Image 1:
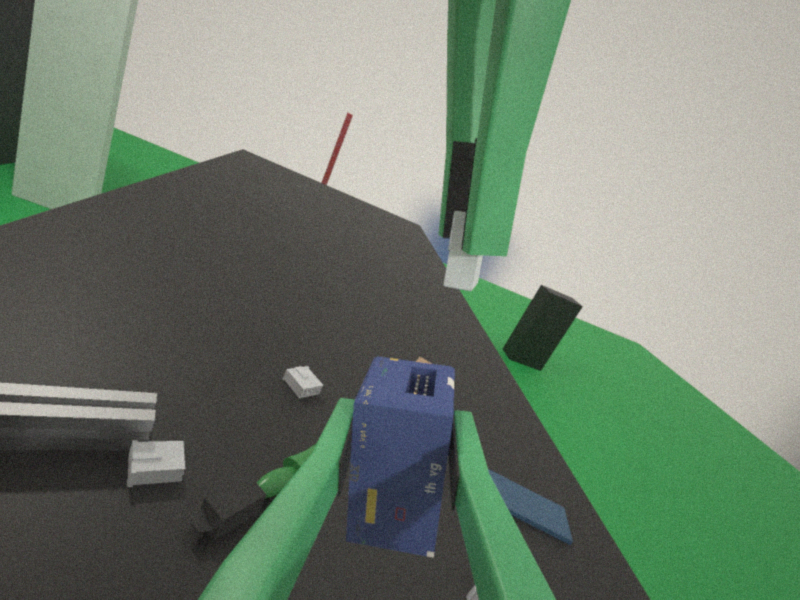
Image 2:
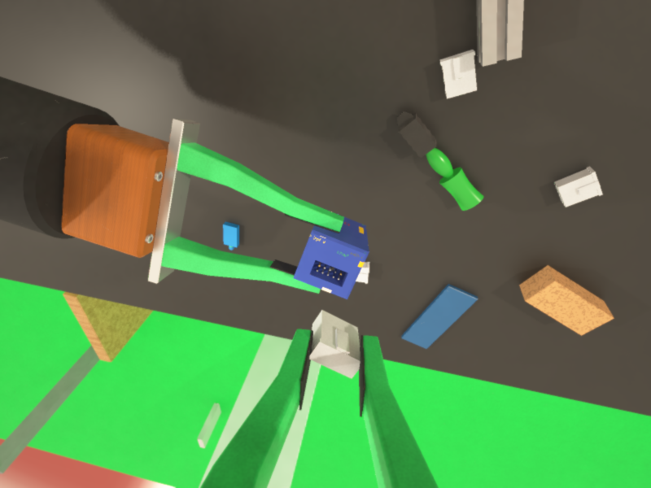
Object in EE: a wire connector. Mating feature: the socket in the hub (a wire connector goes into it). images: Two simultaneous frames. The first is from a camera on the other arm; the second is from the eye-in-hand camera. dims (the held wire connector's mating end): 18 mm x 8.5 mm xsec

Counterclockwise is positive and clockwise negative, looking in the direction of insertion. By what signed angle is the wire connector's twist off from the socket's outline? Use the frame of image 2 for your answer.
-9°
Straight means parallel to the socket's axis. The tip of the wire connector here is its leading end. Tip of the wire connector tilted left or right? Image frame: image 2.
Left
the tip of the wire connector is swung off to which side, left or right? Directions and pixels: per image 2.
left
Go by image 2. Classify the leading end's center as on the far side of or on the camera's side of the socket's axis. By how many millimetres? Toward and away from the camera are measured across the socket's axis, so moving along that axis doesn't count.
far side, 10.7 mm
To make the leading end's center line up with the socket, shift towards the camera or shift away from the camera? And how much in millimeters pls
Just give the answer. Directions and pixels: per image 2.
towards, 10.7 mm
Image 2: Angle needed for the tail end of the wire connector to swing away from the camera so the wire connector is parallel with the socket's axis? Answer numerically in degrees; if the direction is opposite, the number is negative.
-4
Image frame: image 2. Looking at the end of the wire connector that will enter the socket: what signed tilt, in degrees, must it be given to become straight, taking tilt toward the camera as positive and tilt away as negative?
-4°
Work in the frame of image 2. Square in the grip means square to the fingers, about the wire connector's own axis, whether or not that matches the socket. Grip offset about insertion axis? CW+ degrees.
+27°
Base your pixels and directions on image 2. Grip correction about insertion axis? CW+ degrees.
-27°
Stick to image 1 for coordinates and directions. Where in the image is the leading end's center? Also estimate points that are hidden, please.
x=461, y=284
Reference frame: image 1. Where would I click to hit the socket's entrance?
x=422, y=380
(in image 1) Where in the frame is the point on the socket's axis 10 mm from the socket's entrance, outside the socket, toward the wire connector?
x=425, y=352
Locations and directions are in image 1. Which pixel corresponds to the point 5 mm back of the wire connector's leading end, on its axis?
x=464, y=269
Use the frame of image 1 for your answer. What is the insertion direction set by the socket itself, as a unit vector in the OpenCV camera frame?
[-0.08, 0.95, 0.30]
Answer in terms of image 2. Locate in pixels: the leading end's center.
x=335, y=325
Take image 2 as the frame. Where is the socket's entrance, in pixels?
x=328, y=273
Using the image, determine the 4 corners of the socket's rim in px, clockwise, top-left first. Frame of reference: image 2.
x=315, y=260, x=348, y=273, x=342, y=287, x=309, y=274
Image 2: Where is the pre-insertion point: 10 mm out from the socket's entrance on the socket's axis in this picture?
x=327, y=281
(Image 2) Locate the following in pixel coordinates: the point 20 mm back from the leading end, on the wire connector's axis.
x=335, y=356
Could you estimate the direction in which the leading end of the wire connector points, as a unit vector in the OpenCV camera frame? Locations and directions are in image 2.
[0.01, -0.38, 0.92]
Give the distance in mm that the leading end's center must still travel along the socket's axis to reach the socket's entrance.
30.9 mm
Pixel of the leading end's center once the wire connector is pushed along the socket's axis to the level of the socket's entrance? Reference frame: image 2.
x=338, y=294
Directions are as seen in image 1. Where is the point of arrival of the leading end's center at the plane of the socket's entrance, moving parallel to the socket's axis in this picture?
x=449, y=372
